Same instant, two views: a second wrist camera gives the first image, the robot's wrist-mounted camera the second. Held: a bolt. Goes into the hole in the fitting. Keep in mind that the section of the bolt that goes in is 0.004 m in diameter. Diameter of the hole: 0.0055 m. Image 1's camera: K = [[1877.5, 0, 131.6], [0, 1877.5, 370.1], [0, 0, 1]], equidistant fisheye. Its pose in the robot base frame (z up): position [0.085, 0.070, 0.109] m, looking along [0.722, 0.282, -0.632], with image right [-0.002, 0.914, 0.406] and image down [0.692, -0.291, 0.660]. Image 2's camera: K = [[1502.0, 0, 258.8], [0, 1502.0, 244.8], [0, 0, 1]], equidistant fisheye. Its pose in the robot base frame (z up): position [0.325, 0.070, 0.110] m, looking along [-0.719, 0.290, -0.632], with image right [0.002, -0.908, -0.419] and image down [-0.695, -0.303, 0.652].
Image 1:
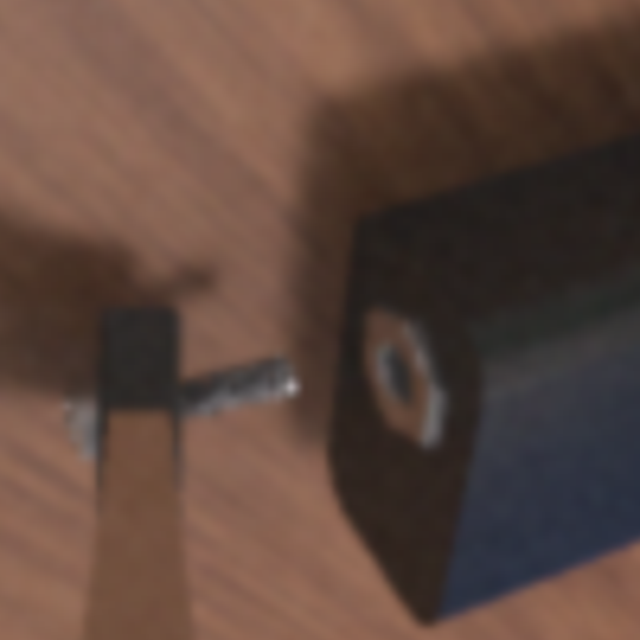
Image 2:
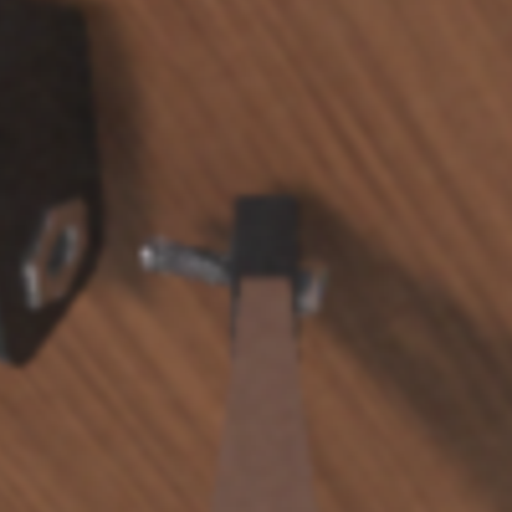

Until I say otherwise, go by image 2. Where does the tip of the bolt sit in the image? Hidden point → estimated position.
(148, 253)
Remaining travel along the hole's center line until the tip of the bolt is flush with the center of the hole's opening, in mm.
9 mm
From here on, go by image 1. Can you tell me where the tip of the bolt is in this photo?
(286, 374)
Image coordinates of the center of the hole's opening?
(396, 377)
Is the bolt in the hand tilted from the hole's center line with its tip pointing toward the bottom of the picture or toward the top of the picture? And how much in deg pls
Down, 4 degrees
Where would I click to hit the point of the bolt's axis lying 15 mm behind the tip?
(124, 414)
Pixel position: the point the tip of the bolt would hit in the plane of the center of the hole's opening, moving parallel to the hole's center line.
(373, 346)
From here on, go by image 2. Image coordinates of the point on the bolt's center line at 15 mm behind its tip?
(277, 279)
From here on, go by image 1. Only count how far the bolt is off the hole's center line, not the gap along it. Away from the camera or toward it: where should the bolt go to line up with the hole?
Toward it
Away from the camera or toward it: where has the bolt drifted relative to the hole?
Away from it
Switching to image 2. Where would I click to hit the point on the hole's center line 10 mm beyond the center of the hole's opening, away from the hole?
(140, 281)
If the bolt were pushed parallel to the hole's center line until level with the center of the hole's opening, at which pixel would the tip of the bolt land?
(79, 229)
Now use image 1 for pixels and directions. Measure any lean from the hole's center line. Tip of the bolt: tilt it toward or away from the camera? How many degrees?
Away, 6°
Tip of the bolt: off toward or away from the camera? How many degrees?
Toward, 6°
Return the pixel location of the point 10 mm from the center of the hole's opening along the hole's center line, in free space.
(296, 410)
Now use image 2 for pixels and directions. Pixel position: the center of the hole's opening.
(61, 254)
